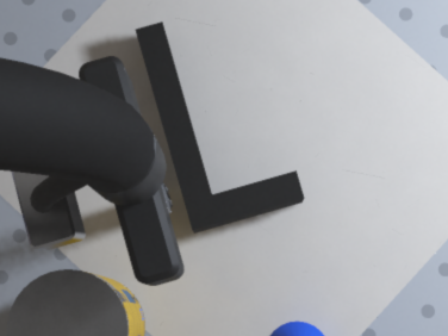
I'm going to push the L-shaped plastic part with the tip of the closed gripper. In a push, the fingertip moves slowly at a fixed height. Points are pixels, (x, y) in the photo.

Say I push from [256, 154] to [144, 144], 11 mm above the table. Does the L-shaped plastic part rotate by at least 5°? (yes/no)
no
